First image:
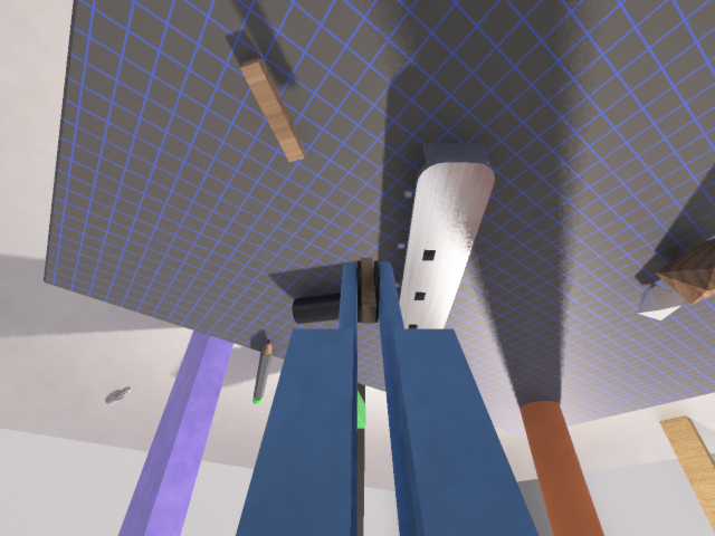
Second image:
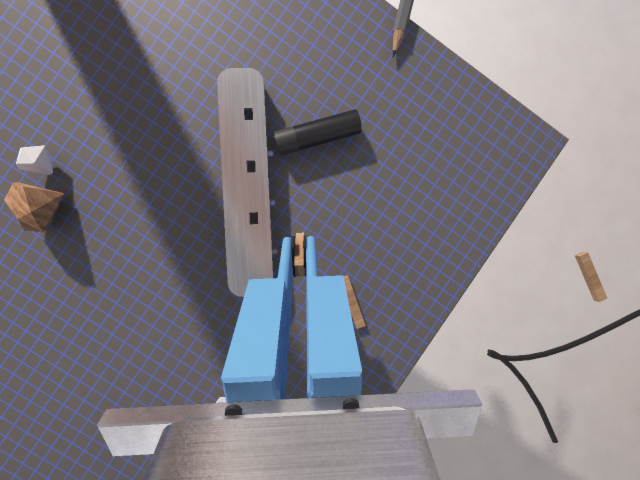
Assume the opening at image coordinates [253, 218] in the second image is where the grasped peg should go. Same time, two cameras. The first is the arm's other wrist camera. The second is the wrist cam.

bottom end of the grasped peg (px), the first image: (366, 264)
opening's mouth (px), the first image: (428, 255)
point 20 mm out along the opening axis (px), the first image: (433, 285)
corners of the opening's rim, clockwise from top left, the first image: (424, 249), (436, 250), (433, 260), (421, 260)
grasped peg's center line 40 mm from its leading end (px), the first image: (368, 311)
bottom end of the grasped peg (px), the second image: (300, 237)
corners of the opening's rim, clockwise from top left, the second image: (249, 212), (257, 212), (258, 224), (249, 224)
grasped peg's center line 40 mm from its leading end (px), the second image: (299, 268)
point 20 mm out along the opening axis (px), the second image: (249, 217)
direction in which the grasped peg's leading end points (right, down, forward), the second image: [-0.04, -0.44, 0.90]
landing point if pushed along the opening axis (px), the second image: (300, 237)
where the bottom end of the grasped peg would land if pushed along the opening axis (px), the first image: (366, 234)
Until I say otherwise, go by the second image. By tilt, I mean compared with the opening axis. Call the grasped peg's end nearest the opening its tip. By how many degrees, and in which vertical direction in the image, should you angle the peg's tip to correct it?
24° down
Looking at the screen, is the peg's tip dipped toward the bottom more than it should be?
No
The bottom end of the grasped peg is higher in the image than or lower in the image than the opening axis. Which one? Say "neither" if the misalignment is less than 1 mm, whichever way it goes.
lower
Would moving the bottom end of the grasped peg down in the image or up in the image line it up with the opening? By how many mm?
up, 13.9 mm
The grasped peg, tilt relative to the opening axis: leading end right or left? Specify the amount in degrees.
0°
